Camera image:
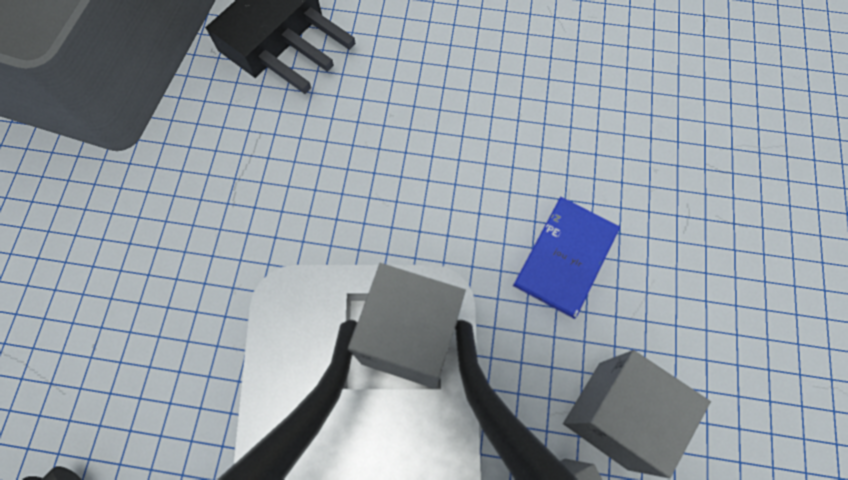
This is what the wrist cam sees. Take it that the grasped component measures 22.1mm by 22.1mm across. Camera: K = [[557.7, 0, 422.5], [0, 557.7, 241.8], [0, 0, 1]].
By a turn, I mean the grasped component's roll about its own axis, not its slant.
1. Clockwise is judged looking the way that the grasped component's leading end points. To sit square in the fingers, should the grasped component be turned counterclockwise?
Yes
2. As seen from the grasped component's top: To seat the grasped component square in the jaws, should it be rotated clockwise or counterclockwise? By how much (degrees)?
18° counterclockwise
